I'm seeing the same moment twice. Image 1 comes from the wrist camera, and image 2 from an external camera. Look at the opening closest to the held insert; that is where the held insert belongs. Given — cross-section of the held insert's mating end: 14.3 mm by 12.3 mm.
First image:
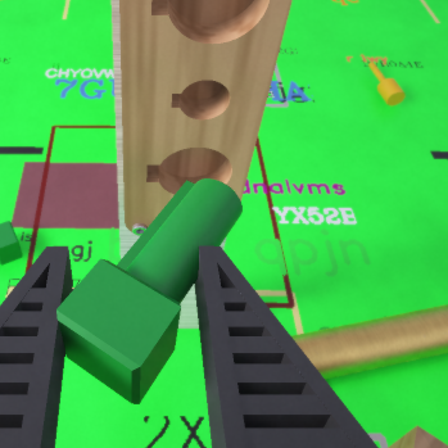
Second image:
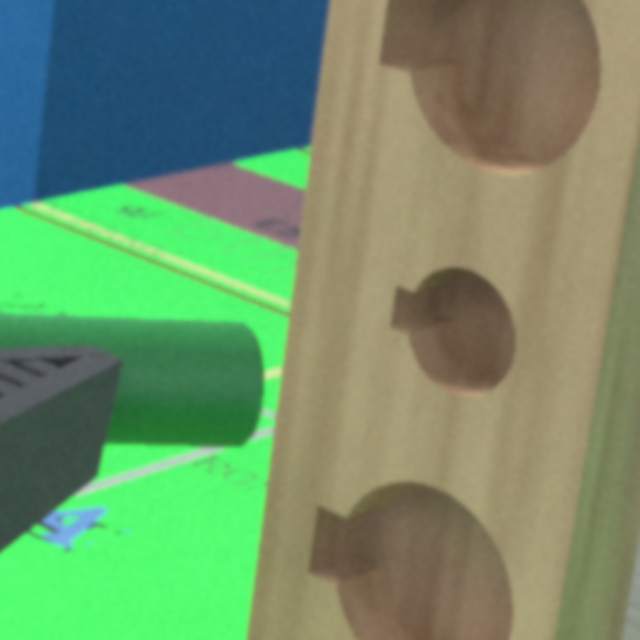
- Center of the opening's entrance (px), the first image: (204, 100)
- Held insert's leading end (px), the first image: (218, 198)
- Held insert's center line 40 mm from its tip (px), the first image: (115, 336)
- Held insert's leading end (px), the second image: (247, 384)
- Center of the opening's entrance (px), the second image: (460, 331)
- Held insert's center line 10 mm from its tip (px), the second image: (148, 381)
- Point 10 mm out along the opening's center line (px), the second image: (404, 349)
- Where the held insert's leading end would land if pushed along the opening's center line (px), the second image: (461, 319)
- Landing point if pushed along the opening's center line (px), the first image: (204, 96)

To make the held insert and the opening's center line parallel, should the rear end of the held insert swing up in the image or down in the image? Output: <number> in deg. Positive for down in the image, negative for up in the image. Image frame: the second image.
18

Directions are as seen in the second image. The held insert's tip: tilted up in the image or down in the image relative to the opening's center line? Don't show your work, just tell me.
Down

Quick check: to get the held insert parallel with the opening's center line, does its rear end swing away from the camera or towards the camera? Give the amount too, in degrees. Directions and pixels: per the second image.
Towards, 30°

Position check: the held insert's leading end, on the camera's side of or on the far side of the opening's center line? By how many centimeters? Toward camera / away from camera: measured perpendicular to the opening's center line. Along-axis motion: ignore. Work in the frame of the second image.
Camera's side, 0.06 cm

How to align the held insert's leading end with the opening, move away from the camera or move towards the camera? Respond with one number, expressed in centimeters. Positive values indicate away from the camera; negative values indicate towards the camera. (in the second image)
0.06

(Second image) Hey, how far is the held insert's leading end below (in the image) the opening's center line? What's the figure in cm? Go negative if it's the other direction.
-0.13

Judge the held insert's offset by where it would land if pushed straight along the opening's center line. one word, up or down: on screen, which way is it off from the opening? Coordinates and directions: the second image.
up
